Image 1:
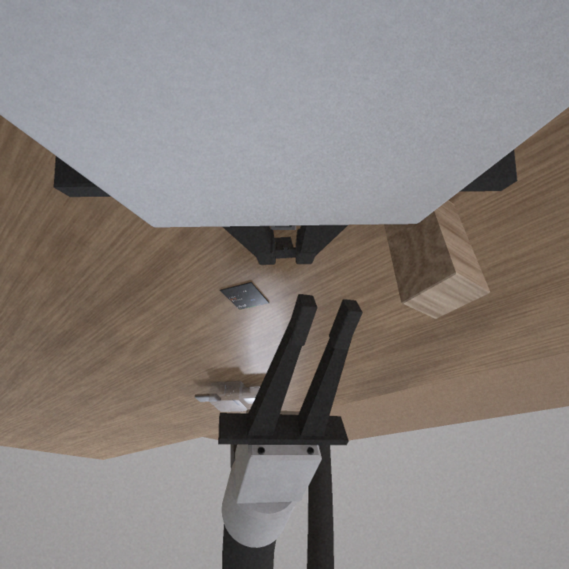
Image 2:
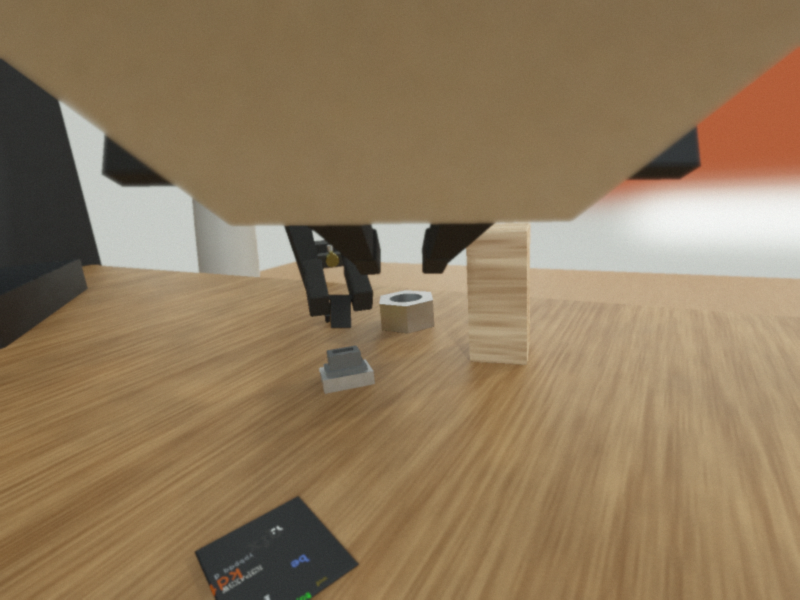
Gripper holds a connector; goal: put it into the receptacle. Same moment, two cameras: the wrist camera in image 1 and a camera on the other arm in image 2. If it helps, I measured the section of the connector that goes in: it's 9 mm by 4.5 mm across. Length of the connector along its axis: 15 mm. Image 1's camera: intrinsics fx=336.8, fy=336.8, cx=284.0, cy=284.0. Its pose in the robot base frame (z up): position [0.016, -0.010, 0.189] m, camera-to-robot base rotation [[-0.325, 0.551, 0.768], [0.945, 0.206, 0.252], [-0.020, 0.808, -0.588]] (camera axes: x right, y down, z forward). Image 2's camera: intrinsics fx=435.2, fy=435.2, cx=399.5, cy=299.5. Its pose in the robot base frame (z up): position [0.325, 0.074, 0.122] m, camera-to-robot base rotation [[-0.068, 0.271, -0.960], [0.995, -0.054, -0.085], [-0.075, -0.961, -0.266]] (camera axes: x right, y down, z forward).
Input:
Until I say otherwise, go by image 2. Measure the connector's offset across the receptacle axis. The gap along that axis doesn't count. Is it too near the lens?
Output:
Yes
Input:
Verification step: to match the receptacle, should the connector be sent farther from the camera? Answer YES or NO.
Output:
YES
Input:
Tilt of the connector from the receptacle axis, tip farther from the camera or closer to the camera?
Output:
closer
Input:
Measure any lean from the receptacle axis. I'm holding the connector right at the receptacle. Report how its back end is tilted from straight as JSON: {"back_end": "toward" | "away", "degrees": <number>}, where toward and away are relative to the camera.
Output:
{"back_end": "away", "degrees": 15}
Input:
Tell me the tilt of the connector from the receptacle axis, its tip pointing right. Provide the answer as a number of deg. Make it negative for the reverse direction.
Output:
-6
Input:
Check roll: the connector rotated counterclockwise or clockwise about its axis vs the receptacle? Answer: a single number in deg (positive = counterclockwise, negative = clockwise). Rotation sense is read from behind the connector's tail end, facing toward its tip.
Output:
-1
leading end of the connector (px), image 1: x=282, y=240
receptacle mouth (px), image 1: x=283, y=223
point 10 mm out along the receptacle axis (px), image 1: x=282, y=235
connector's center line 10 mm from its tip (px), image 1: x=284, y=249
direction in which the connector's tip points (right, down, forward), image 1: [-0.11, -0.57, 0.82]
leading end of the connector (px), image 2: x=340, y=328
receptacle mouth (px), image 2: x=343, y=350
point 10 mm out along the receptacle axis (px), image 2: x=340, y=329
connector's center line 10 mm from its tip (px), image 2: x=340, y=305
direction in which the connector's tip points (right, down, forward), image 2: [0.03, 1.00, -0.09]
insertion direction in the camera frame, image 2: [0.10, 0.98, 0.19]
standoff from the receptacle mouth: 11 mm
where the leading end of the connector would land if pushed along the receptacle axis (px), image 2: x=343, y=352
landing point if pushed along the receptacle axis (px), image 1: x=283, y=227
